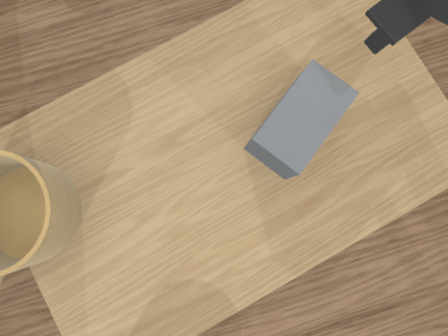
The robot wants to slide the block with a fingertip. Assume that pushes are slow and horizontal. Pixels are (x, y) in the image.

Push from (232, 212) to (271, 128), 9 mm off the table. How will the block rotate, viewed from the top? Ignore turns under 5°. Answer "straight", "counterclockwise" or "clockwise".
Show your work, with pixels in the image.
In the image, it goes mostly up.
The center of mass is at (297, 122). Projected to the push's height, it's at (292, 126).
The push's line passes left of the center of mass.
Pushing up, left of the center of mass, turns it clockwise.
Answer: clockwise
